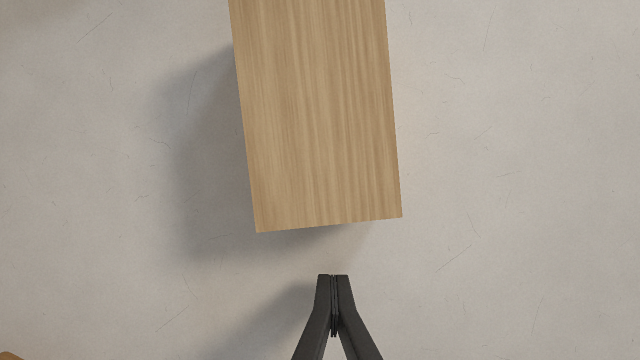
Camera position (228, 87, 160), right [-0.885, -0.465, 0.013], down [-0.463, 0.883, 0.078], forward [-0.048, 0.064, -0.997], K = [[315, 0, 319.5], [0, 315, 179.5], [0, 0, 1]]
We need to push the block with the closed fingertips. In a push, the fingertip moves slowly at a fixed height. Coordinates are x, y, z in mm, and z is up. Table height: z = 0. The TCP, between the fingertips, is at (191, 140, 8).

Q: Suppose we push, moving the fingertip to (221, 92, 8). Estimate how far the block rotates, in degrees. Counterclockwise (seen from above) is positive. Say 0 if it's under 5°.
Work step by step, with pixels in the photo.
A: The push goes from (332, 285) to (323, 171).
In the photo, it goes mostly up.
The center of mass is at (317, 117).
The push's line passes through the center of mass.
Pushing up, through the center of mass, slides it with almost no turn.
Answer: 0
